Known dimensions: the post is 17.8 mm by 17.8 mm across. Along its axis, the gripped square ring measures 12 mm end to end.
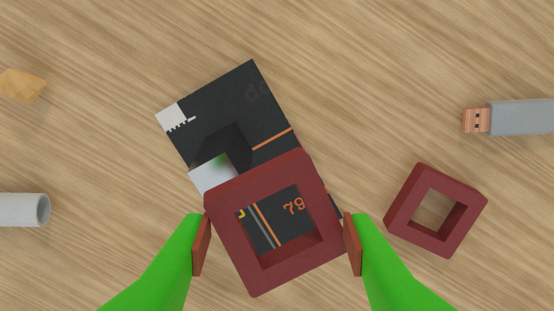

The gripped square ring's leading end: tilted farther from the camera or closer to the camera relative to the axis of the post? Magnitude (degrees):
farther, 7 deg
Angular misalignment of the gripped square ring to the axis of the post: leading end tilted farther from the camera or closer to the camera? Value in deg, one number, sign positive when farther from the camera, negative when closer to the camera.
7
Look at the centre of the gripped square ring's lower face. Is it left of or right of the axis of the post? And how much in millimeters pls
right, 23 mm
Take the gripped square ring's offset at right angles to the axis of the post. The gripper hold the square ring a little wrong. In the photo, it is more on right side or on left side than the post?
Right side
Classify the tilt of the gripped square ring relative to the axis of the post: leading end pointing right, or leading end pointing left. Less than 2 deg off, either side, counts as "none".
left
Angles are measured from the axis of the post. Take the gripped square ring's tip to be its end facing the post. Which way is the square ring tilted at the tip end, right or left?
Left
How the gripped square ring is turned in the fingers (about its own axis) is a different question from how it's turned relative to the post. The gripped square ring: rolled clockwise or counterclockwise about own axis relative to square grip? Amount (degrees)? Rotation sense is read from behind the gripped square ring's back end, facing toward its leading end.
counterclockwise, 25 deg
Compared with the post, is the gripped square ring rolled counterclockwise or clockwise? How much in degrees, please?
clockwise, 5 deg
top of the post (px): (217, 180)
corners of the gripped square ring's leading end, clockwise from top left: (201, 193), (300, 144), (342, 236), (248, 283)
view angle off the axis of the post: 21 deg
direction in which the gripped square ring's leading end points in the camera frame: [-0.14, -0.20, 0.97]
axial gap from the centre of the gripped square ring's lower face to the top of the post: 26 mm
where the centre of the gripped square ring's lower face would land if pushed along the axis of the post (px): (274, 189)
